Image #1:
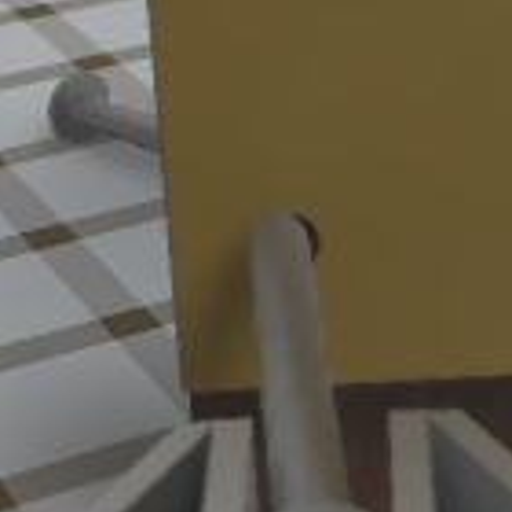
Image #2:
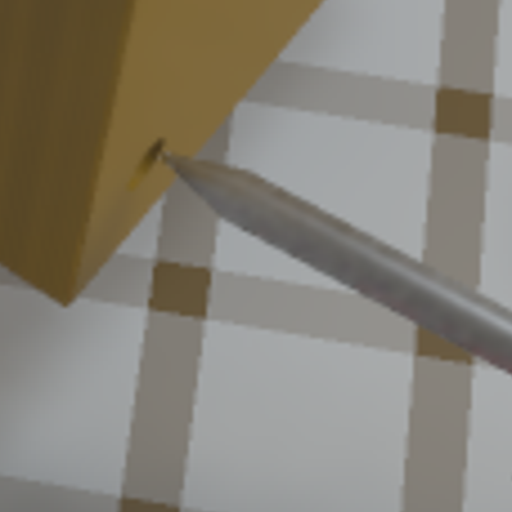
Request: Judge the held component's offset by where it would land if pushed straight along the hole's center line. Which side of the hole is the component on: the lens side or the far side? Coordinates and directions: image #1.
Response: the lens side
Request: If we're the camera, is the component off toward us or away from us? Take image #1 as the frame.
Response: toward us
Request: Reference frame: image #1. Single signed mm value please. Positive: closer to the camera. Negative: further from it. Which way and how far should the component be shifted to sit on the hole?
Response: -3.4
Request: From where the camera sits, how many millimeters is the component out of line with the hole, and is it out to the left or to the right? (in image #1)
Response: 1.1 mm, to the left
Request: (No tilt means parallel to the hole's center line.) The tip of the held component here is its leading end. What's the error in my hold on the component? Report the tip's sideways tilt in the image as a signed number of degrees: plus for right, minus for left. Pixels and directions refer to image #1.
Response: -5°
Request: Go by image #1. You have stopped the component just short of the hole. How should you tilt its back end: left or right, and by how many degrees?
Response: Left, 5°
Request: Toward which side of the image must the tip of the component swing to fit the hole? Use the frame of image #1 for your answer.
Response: Right
